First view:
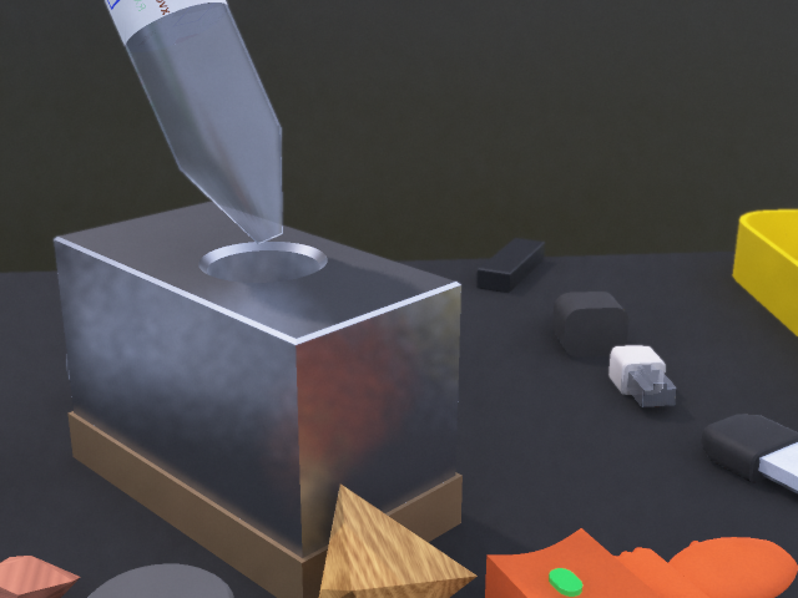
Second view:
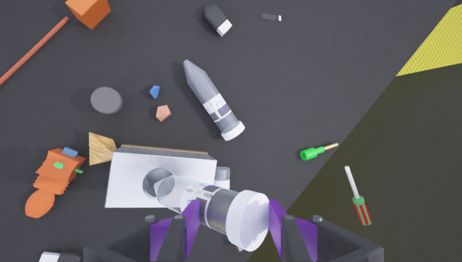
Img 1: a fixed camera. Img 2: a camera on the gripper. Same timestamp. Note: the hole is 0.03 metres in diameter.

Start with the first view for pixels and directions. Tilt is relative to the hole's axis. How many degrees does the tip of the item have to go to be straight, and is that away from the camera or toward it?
21.3°, away from the camera
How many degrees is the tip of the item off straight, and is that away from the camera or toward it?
21.3°, toward the camera
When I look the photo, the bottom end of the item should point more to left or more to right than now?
left
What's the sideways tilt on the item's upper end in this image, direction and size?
Left, 21.3°
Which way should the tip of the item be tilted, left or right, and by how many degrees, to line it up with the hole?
Left, 21.3 degrees
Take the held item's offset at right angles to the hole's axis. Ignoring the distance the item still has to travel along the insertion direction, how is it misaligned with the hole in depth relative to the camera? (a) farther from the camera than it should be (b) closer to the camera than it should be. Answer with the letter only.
b
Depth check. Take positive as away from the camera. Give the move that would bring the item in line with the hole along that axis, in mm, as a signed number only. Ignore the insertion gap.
+2.3
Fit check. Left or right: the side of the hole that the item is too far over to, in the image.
Right
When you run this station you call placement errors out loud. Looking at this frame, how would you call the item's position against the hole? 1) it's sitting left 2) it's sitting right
2
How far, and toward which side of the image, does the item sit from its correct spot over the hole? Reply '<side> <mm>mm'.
right 2.0mm
